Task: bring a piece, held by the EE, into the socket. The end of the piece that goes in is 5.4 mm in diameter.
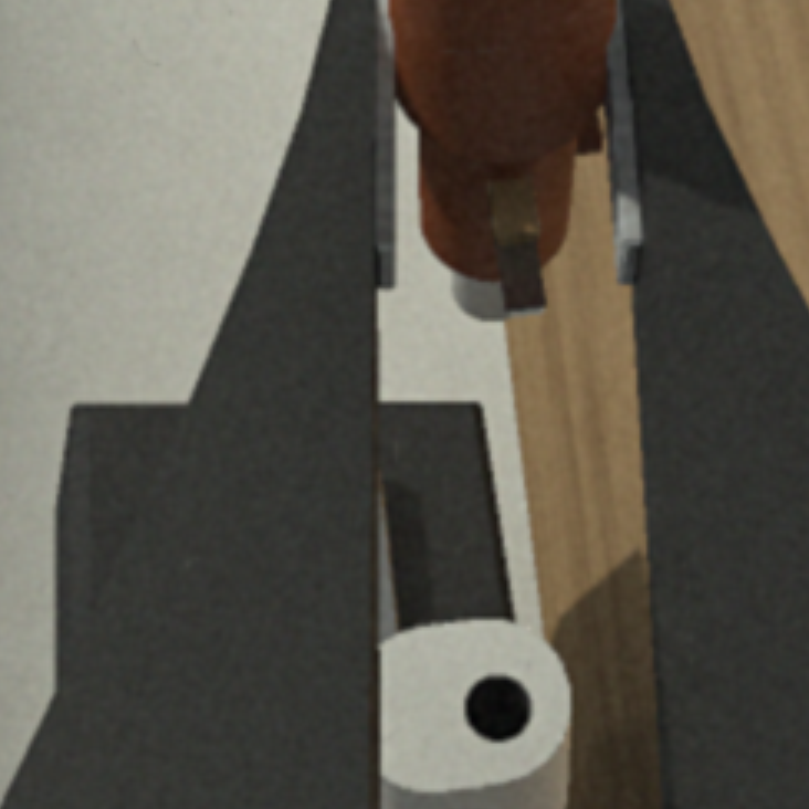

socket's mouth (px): x=498, y=707
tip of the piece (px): x=491, y=287
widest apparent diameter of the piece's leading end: 81 px
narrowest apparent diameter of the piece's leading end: 72 px
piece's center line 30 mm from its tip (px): x=501, y=23
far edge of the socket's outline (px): x=497, y=676
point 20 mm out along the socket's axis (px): x=496, y=615
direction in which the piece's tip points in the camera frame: [0.00, 0.61, 0.79]
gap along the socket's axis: 68.6 mm
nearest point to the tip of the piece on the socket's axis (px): x=489, y=306
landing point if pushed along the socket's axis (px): x=499, y=692
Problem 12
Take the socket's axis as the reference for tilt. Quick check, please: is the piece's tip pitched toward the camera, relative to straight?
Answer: No
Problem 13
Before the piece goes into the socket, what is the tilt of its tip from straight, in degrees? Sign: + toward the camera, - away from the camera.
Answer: -3.6°
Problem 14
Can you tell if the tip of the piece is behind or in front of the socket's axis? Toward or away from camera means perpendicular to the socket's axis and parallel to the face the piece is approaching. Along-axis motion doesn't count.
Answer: behind
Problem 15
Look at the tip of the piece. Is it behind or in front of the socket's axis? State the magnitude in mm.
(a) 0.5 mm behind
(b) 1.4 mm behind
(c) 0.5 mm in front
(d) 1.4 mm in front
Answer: b
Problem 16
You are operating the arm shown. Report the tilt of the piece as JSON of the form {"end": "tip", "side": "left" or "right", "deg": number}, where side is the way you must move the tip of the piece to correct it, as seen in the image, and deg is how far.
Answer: {"end": "tip", "side": "right", "deg": 1.6}
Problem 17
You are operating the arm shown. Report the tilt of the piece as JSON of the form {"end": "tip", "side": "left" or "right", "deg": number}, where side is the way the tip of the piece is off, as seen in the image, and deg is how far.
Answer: {"end": "tip", "side": "left", "deg": 1.6}
